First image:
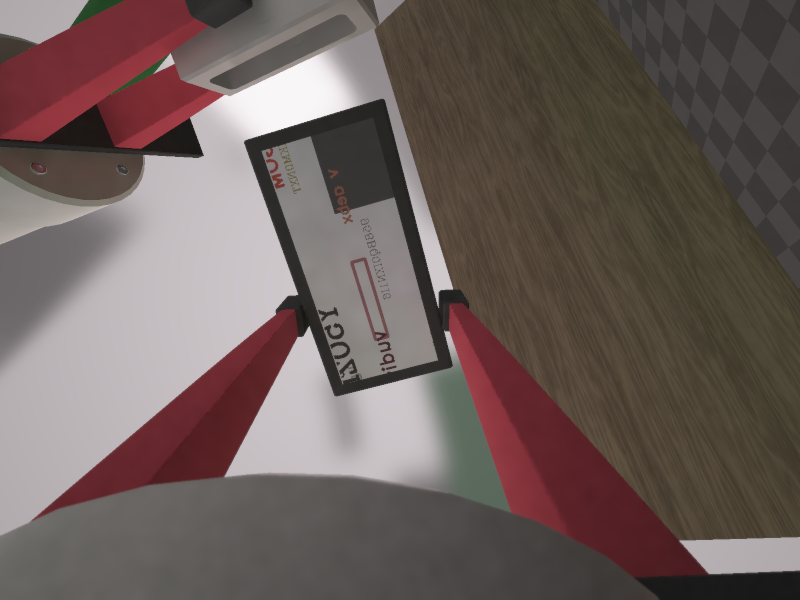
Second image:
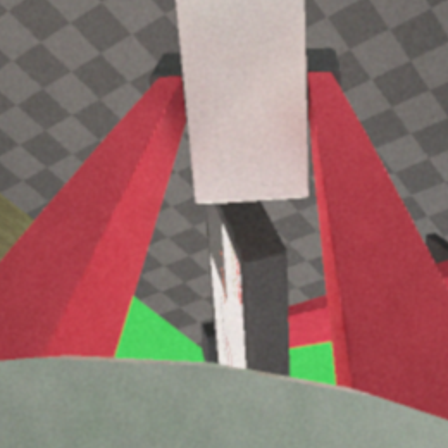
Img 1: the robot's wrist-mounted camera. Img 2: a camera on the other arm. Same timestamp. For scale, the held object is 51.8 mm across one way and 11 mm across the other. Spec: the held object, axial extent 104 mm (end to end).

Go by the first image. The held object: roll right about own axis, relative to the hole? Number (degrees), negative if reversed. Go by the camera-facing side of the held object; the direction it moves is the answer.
+15.5
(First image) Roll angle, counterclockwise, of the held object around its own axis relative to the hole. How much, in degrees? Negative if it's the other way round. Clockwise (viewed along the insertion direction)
-15.5
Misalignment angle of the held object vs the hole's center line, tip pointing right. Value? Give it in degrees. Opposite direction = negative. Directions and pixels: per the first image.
-0.2
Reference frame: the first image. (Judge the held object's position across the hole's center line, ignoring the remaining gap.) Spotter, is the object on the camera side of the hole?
No
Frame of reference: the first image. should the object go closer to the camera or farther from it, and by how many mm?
closer to the camera, 1.8 mm
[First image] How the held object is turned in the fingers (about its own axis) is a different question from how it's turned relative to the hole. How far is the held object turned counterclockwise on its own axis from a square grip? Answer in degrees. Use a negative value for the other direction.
+0.5
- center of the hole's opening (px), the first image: (280, 56)
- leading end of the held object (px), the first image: (315, 123)
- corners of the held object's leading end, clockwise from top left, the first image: (243, 140), (383, 98), (384, 106), (254, 145)
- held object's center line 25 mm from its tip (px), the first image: (337, 192)
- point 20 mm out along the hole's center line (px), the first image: (300, 118)
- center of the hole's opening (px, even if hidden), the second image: (247, 130)
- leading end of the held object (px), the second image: (238, 197)
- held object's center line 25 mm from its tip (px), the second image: (242, 271)
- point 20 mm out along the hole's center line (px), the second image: (251, 197)
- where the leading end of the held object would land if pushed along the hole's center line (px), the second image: (233, 125)
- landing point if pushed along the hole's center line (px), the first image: (295, 55)
